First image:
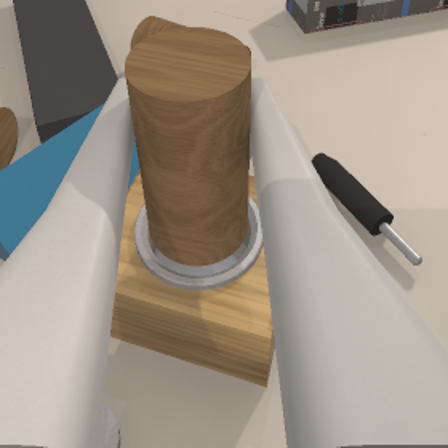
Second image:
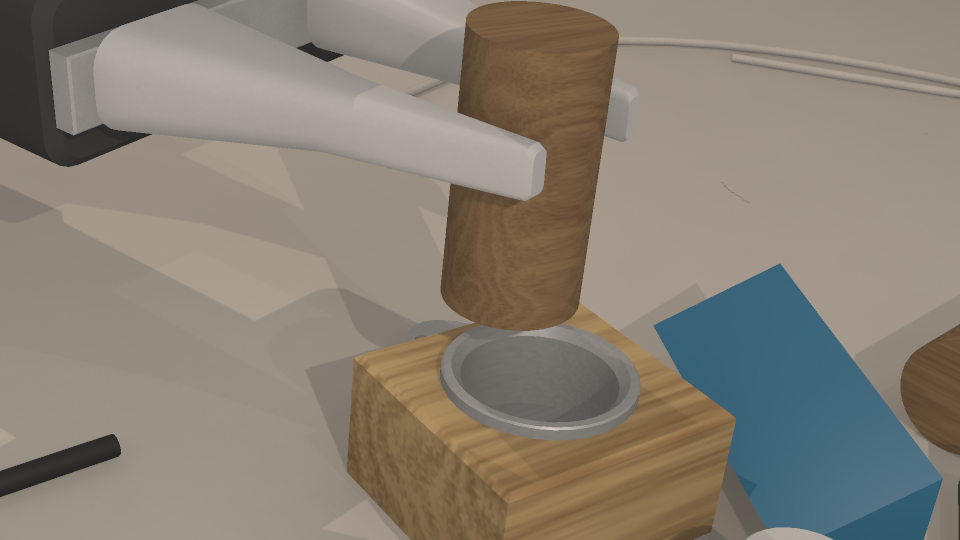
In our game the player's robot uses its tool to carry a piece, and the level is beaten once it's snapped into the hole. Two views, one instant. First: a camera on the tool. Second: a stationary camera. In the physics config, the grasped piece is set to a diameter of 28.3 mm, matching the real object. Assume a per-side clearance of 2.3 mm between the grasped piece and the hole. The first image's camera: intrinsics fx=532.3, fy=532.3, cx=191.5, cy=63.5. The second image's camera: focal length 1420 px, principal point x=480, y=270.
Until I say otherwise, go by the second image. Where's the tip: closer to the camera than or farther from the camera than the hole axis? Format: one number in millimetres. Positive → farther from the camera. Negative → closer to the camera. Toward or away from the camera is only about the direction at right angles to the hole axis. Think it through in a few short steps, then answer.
The second image: tip at x=509, y=294, hole at x=541, y=370
The first image: tip at x=198, y=221, hole at x=198, y=225
Let g be the gap along the axis, d the offset away from the second image's camera, and s the offset to the right in the second image
s ≈ -8.3 mm
In the second image it looks 14.3 mm out along the axis: 0.84 g + 0.54 d + 0.01 s = 14.3
In the first image it looks -0.1 mm across the axis (right is positive): -0.88 d - 0.48 s = -0.1
Solving: g = 14.1 mm, d = 4.6 mm
Final answer: 4.6
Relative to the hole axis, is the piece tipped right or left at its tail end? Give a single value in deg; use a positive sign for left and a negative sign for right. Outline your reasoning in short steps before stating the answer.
Tip at x=509, y=294
50 mm back along its center line: x=538, y=62
If it were straight, that would be at x=538, y=62
The difference has a component of 0.0 px left
At about 5.37 px/mm, that's 0.0 / 5.37 = 0.0 mm
Its tail end leans asin(0.0 / 50) = 0° that way
Final answer: 0
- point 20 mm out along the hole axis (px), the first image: x=196, y=182
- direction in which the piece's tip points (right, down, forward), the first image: [0.05, 0.81, 0.59]
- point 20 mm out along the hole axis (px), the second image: x=552, y=285
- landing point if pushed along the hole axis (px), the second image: x=502, y=352
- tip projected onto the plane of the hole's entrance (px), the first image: x=200, y=251
